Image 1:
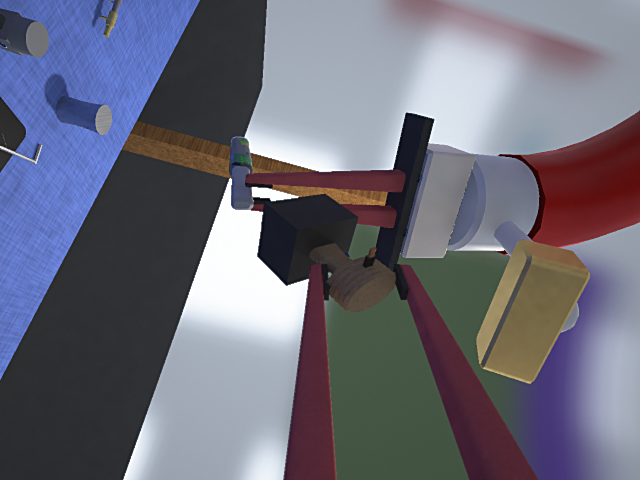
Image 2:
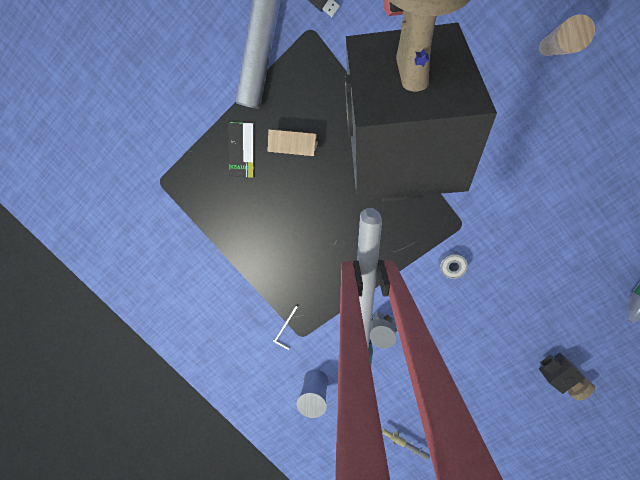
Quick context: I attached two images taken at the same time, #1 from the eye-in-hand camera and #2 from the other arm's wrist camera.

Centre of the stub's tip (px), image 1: (242, 205)
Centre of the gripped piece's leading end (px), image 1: (276, 211)
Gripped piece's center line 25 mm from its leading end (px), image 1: (309, 239)
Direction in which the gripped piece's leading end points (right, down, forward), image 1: [-0.61, -0.51, 0.61]
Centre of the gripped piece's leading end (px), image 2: (398, 178)
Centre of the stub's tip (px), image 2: (371, 212)
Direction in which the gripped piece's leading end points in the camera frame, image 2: [0.11, 0.52, 0.84]
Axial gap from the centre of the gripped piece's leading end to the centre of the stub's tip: 17.8 mm
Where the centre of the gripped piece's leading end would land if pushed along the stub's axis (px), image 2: (391, 233)
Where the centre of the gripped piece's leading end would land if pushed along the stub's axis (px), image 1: (273, 198)
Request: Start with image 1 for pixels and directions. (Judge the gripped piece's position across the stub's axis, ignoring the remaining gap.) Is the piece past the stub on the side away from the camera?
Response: No
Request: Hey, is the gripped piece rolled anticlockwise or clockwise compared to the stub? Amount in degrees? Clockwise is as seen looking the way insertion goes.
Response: 1° clockwise
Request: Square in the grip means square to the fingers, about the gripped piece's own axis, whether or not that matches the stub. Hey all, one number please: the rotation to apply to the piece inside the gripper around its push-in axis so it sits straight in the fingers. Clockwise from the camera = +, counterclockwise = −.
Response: -13°
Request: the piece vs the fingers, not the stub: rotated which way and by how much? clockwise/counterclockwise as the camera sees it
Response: clockwise, 13°
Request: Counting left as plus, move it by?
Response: 15.6 mm
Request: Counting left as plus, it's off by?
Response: -15.6 mm
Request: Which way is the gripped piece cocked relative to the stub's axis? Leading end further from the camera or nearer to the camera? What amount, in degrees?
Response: 14° nearer
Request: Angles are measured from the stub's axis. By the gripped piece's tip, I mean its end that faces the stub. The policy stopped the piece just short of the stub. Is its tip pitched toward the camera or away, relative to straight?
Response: Its tip is pitched toward the camera.
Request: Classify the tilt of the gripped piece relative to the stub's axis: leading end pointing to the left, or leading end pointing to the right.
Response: Left
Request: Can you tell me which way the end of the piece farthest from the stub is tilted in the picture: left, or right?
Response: Right
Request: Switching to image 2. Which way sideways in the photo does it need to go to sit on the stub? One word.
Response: left
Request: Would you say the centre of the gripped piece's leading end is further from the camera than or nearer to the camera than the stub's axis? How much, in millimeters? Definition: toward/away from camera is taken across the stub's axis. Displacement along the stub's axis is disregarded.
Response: 13.8 mm nearer
